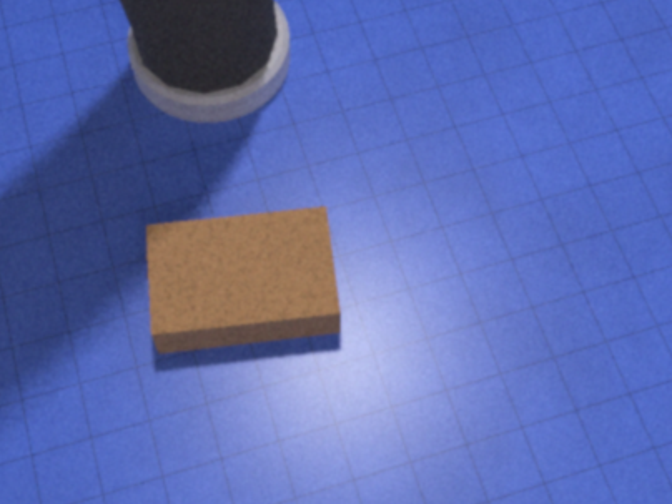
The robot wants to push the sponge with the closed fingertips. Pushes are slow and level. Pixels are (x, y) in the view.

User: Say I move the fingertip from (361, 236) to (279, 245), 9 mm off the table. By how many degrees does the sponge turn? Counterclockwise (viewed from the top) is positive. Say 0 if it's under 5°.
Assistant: 15
